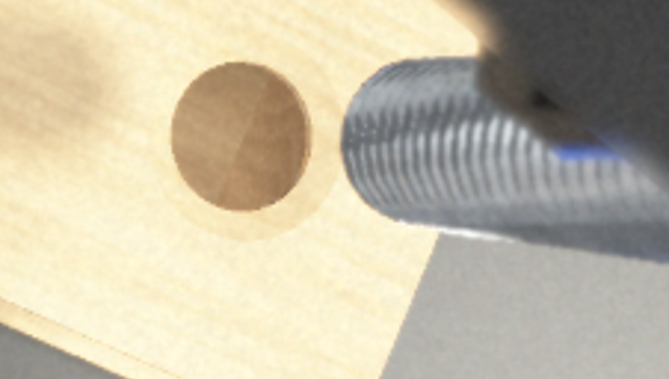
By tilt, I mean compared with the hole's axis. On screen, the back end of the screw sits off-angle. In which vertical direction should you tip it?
Up

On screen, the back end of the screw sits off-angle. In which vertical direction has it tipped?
Down

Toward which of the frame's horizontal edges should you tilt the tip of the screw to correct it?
Toward the bottom edge

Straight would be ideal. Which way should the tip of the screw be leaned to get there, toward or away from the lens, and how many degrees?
Toward the lens, 2°

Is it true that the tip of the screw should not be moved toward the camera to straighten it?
No

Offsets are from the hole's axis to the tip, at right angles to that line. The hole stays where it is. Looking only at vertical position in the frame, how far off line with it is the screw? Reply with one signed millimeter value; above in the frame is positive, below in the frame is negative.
-1 mm

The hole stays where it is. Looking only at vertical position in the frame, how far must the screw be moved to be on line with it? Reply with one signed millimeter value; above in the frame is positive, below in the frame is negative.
+1 mm

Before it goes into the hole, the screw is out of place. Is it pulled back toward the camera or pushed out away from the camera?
Pushed out
